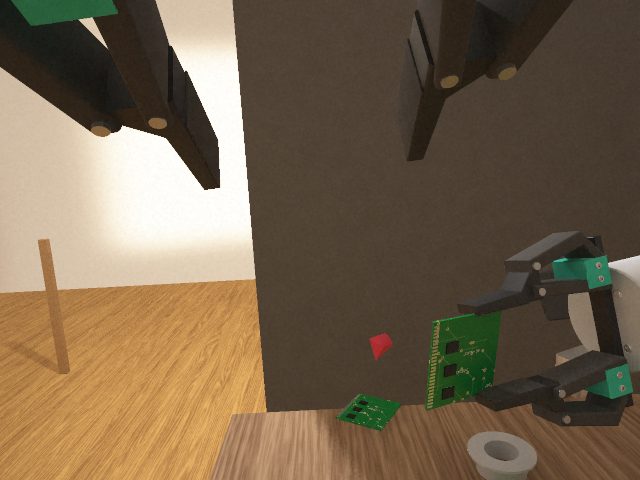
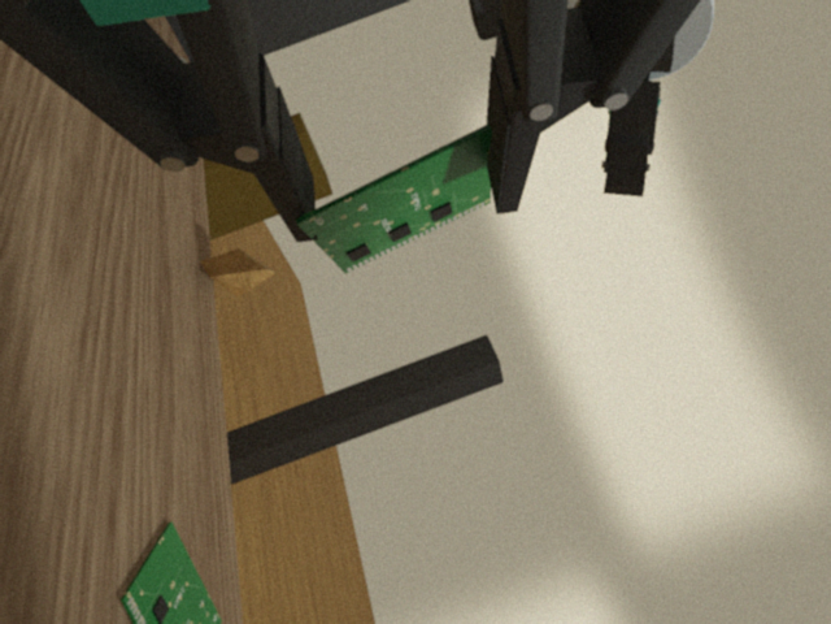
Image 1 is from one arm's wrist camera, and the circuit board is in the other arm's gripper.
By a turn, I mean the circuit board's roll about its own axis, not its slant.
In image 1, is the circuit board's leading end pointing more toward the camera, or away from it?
Toward

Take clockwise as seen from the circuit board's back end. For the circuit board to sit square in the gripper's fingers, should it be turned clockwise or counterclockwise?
Clockwise
